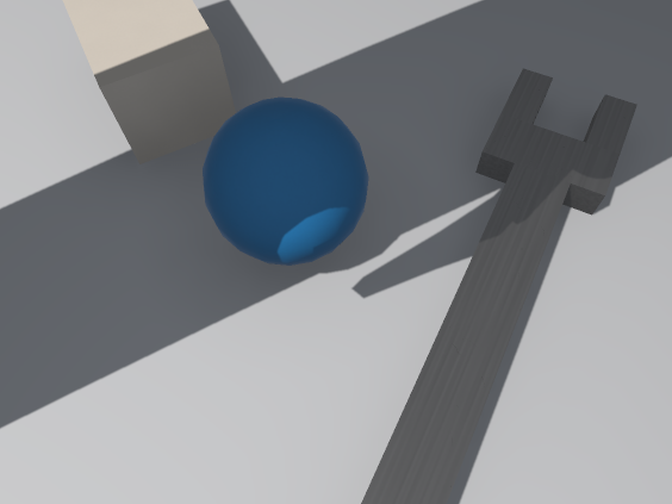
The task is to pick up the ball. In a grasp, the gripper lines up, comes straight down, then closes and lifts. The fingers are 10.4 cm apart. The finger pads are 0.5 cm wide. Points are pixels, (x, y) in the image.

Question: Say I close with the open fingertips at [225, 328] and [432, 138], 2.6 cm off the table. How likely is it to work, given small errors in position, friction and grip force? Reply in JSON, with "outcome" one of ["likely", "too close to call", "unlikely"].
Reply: {"outcome": "unlikely"}
